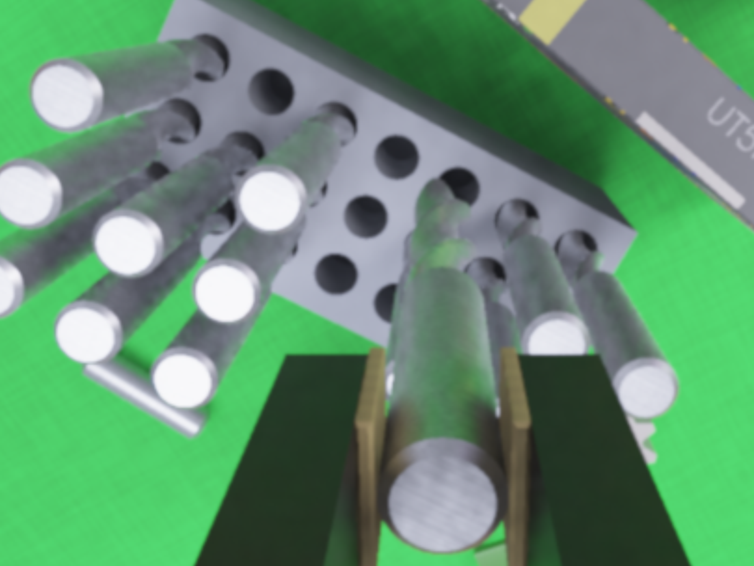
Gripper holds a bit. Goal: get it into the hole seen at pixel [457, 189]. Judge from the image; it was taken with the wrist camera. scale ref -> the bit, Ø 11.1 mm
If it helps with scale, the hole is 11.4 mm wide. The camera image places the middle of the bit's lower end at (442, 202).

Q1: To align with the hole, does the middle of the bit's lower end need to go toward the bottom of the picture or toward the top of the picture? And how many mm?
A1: Down, 6.1 mm
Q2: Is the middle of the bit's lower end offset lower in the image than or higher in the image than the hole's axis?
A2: Higher
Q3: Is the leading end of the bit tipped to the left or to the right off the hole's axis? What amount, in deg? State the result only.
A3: 0°
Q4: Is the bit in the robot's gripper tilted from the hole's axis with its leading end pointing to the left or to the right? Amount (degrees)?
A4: 0°
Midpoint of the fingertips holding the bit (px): (442, 414)
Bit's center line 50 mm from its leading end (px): (442, 273)
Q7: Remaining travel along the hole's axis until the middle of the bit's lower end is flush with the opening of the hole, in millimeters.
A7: Can't tell exactly when looking along the axis: roughly 26 to 51 mm. A side view would help.
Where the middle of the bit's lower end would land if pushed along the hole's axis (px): (443, 164)
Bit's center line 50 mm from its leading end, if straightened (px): (441, 273)
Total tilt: 0°
